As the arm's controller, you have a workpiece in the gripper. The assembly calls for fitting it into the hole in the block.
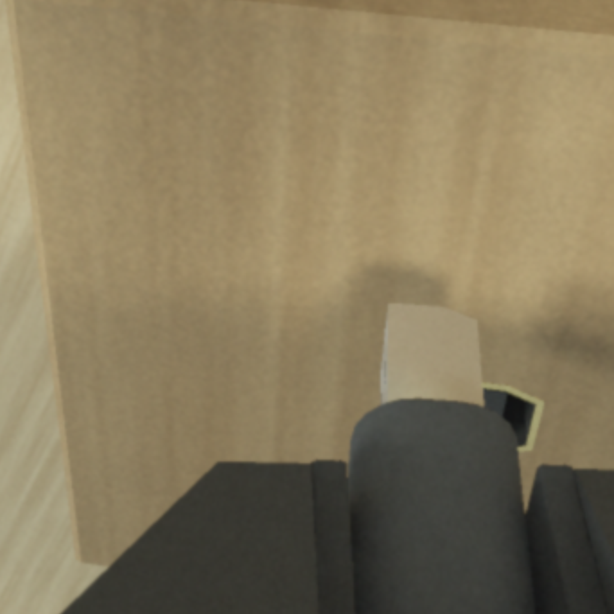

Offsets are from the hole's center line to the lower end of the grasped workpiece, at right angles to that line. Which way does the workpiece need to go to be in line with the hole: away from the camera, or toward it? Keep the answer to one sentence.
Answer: It needs to go away from the camera.
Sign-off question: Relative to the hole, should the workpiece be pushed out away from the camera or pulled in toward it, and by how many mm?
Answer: Out away from the camera, 18.9 mm
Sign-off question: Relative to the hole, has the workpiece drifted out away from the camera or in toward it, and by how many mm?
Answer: In toward the camera, 18.9 mm
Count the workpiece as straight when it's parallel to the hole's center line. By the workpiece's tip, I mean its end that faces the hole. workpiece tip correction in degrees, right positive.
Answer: 4
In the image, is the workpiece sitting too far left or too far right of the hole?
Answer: Left
